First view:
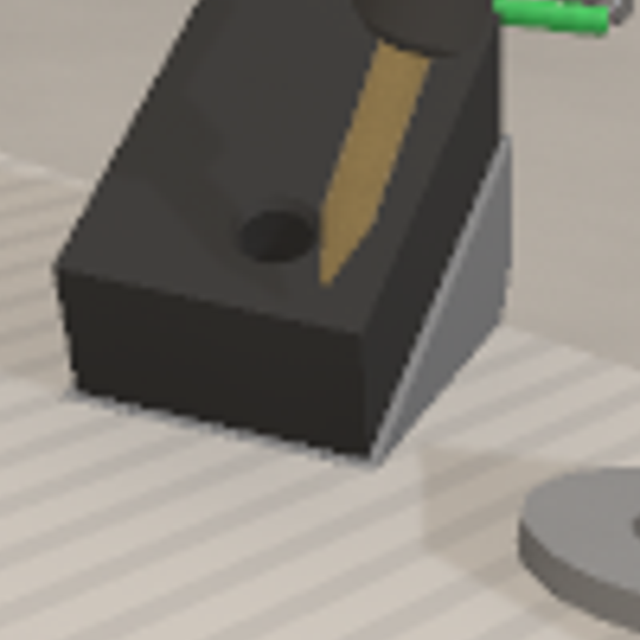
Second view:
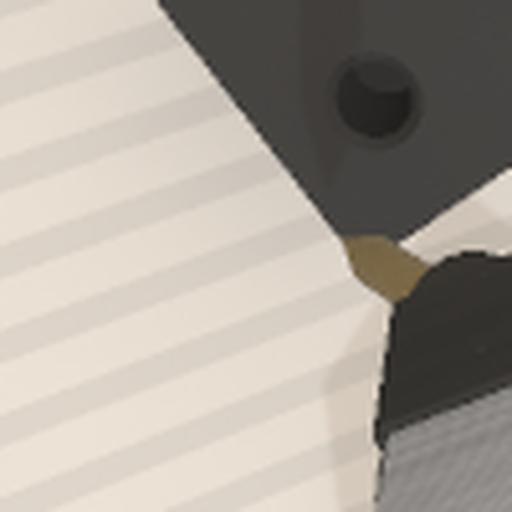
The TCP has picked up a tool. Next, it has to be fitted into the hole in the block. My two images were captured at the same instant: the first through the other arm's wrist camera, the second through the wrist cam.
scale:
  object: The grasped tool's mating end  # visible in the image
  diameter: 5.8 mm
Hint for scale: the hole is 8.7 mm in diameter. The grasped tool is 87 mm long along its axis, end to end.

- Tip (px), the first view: (324, 282)
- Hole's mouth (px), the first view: (275, 229)
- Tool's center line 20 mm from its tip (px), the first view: (379, 125)
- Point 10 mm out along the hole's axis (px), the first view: (270, 168)
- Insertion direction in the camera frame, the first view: [0.07, 0.61, 0.79]
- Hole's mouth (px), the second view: (373, 102)
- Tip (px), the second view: (345, 242)
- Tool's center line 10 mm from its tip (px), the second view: (379, 264)
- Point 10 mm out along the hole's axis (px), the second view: (366, 125)
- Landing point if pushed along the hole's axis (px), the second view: (350, 227)
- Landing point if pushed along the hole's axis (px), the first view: (326, 314)
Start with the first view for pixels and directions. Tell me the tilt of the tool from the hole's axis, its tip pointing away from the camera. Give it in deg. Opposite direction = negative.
-17.6
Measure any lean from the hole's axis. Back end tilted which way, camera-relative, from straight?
Away from the camera.
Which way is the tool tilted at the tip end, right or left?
Left
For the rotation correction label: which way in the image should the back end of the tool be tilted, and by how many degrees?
Left, 20.6°
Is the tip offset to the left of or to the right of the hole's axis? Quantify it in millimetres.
5 mm right
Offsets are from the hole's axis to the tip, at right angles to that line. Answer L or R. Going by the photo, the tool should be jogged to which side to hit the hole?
L
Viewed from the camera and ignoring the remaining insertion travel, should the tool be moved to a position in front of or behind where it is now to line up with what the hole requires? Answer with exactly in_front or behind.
behind
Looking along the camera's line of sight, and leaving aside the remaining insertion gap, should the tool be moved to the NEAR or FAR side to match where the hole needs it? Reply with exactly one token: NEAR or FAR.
FAR
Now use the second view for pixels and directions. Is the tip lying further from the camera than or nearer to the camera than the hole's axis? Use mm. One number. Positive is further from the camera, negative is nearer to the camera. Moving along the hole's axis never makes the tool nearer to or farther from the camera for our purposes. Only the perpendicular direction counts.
15
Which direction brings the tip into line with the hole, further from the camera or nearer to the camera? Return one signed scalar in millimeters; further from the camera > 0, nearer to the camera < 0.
-15
